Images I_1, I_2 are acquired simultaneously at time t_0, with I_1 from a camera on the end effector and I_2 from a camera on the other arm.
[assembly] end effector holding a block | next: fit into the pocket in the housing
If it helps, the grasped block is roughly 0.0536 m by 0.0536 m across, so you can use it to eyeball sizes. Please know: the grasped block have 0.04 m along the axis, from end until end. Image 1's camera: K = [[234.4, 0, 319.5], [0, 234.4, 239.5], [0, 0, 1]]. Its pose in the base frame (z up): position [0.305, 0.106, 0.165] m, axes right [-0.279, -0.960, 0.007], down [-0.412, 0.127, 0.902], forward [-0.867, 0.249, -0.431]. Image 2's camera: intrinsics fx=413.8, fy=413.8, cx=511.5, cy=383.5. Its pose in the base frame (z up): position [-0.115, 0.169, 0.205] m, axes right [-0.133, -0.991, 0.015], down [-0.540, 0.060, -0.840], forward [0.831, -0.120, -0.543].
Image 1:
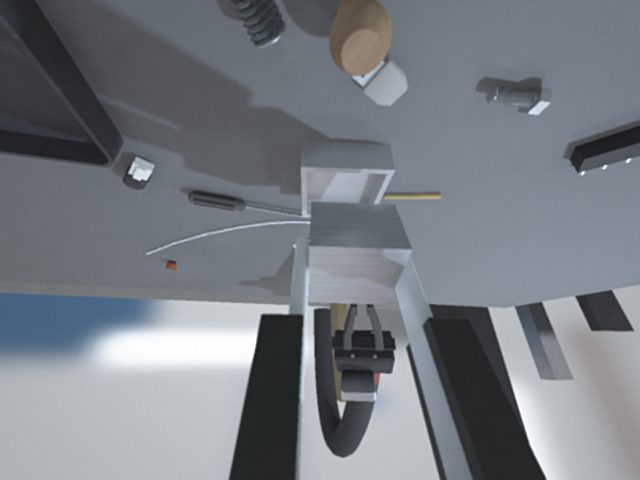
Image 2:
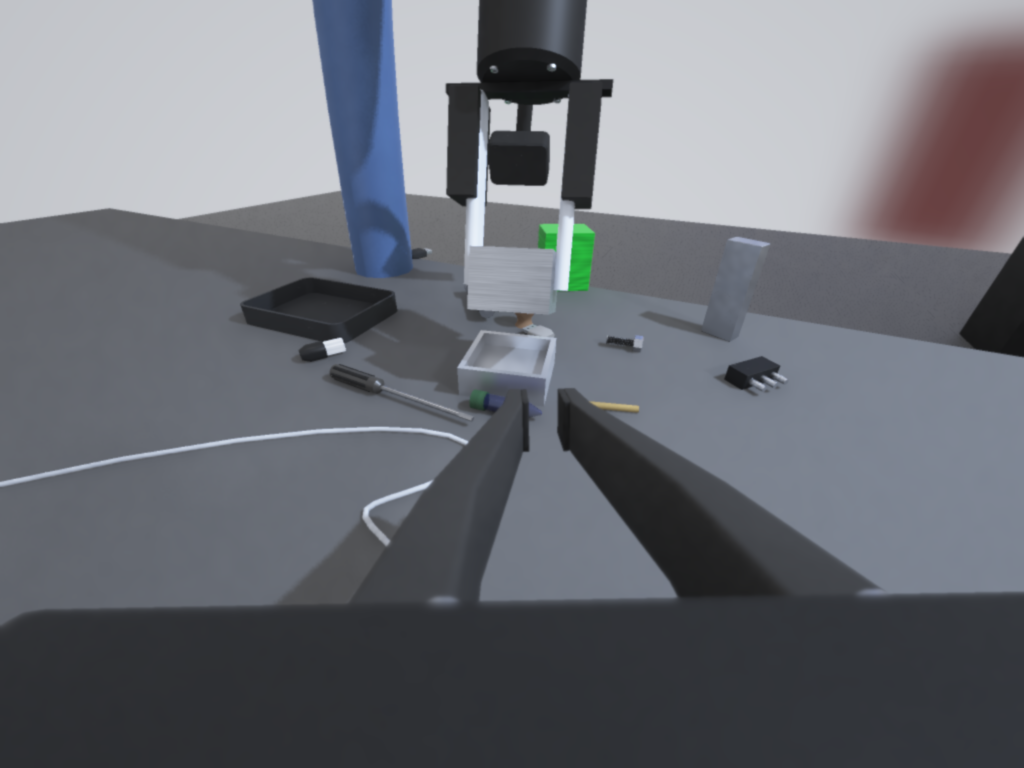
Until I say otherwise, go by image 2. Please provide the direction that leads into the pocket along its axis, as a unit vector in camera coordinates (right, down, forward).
[-0.02, 0.84, 0.54]

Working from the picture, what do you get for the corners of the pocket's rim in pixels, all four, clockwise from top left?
[484, 332], [550, 339], [540, 374], [464, 365]

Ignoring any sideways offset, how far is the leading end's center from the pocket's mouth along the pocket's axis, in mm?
32.9 mm

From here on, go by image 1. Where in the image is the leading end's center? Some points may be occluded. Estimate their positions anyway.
[347, 234]

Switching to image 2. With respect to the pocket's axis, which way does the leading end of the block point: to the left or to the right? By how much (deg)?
2 degrees left

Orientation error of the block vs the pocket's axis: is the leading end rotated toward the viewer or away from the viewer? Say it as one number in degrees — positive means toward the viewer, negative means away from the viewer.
+20

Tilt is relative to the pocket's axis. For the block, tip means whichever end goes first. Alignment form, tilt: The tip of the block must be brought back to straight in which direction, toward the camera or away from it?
The tip must be brought back 20° away from the camera.

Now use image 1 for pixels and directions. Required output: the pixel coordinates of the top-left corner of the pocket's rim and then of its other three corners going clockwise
[307, 171], [387, 174], [368, 216], [306, 214]

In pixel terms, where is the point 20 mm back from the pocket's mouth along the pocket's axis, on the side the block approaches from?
[343, 219]

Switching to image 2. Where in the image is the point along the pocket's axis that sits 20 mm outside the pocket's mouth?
[510, 327]

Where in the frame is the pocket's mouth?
[510, 351]

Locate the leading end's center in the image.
[514, 310]

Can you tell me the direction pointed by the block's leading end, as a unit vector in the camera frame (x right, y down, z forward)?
[-0.06, 0.97, 0.21]

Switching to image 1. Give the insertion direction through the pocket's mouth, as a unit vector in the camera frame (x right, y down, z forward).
[-0.01, -0.90, 0.43]

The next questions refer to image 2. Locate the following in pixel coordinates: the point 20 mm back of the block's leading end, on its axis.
[516, 281]

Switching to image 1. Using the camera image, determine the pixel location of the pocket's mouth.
[341, 196]

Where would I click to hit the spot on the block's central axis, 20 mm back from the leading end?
[350, 254]

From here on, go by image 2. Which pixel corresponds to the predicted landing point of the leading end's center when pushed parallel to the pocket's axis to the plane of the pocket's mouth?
[513, 351]

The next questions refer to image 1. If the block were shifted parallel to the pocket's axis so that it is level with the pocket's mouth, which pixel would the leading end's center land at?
[345, 196]

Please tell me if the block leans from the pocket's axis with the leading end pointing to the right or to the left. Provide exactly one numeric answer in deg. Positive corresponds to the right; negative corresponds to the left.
-2

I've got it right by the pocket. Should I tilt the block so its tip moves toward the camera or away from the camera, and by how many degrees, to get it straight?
Tip toward the camera, 20°
